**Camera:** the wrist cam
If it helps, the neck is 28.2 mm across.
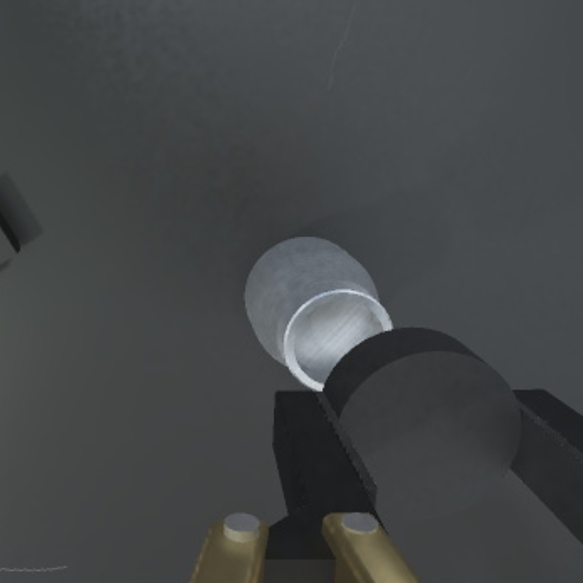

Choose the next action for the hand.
Shift the held lid 3 mm left. Then slide it straight on.
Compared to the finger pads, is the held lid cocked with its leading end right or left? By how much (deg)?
0°
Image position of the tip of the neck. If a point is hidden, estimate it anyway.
(339, 343)
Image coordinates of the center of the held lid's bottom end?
(402, 407)
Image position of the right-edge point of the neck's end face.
(392, 344)
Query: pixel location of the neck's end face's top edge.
(343, 292)
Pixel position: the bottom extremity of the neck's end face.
(334, 393)
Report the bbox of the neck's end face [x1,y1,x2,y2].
[286, 292, 392, 393]
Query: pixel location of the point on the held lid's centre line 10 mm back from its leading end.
(418, 427)
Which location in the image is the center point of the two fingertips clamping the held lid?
(407, 419)
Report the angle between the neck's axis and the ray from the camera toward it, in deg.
23°
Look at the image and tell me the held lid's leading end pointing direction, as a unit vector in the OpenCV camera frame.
[0.01, -0.33, 0.94]
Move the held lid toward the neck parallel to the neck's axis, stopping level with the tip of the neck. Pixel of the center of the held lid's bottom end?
(351, 343)
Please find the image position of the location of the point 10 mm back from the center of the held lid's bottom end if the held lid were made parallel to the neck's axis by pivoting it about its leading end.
(418, 427)
